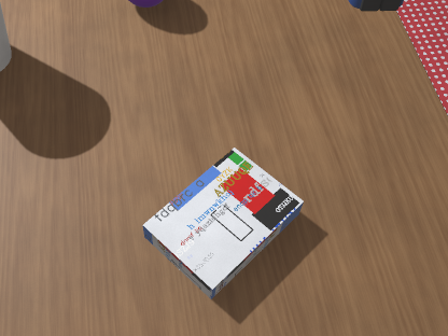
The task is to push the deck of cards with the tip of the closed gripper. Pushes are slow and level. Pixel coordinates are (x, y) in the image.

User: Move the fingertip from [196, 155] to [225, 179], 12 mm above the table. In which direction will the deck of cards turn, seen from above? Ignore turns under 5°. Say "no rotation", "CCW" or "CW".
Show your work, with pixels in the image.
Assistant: In the image, it goes mostly right.
The center of mass is at [223, 219].
The push's line passes above the center of mass.
Pushing right, above the center of mass, turns it clockwise.
Answer: CW
